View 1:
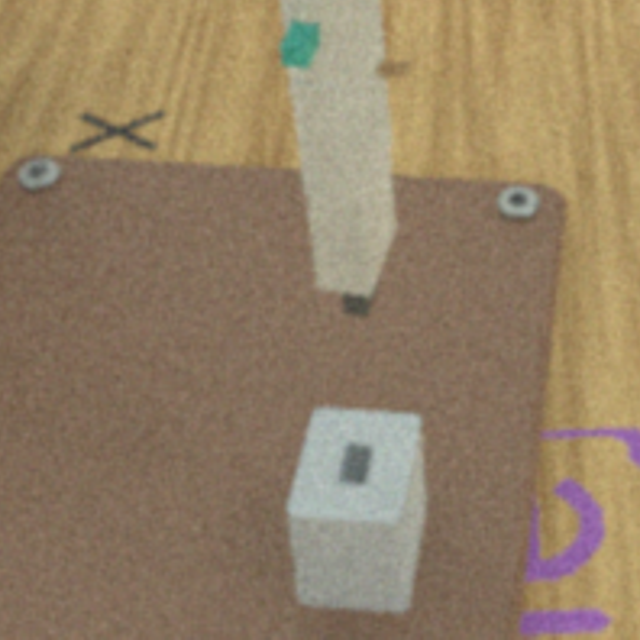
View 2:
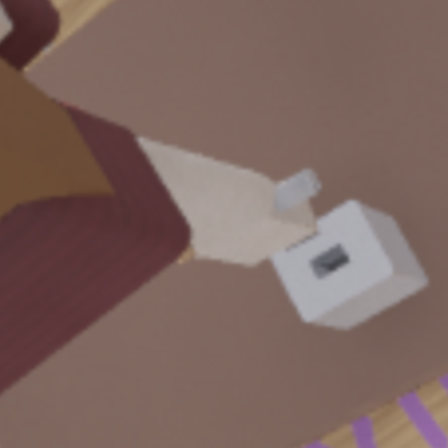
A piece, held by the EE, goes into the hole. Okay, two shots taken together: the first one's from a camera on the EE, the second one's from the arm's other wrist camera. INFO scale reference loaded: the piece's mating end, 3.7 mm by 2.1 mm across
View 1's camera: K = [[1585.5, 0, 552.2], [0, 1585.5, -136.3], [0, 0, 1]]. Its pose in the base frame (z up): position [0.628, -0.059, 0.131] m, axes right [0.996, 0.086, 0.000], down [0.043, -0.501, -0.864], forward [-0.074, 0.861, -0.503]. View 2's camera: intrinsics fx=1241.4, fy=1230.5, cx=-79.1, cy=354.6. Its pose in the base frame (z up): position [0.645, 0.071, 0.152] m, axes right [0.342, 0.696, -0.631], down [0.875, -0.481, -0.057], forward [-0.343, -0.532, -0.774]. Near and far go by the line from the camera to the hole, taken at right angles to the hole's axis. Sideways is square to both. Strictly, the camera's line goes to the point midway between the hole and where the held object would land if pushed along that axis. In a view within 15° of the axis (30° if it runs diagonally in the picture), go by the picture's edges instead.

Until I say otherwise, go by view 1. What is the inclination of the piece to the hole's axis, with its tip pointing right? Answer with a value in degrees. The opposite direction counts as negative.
0.7
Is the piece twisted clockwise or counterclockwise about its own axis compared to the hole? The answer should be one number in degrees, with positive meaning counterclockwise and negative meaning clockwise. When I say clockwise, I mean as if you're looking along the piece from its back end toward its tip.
-5.3
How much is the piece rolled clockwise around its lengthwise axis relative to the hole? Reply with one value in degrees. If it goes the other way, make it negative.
5.3
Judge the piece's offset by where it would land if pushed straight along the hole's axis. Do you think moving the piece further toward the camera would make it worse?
No
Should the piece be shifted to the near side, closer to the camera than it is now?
Yes
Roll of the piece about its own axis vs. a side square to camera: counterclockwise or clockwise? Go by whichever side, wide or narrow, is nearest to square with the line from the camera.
Clockwise
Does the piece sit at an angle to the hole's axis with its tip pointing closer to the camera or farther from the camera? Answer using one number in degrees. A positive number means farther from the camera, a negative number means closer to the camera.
2.9
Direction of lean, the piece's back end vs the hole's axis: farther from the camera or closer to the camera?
Closer
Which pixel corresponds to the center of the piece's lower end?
[362, 300]
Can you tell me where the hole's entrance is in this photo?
[355, 463]
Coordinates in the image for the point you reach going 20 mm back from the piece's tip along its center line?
[344, 123]
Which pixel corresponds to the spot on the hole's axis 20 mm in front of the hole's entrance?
[340, 298]
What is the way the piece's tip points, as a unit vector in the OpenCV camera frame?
[0.00, 0.84, 0.55]
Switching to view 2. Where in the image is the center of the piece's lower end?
[299, 233]
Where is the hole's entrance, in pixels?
[329, 261]
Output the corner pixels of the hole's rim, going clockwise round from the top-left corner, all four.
[307, 261], [340, 242], [351, 261], [318, 280]
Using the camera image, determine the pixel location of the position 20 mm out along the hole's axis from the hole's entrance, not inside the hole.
[254, 238]
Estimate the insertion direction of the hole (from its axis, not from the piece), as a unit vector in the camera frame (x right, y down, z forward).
[0.63, 0.06, 0.77]
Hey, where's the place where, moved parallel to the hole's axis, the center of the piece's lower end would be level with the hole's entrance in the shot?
[358, 253]
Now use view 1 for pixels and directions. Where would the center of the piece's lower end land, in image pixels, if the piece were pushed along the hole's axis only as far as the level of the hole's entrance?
[373, 434]
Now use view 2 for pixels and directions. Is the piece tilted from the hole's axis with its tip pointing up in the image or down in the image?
Up
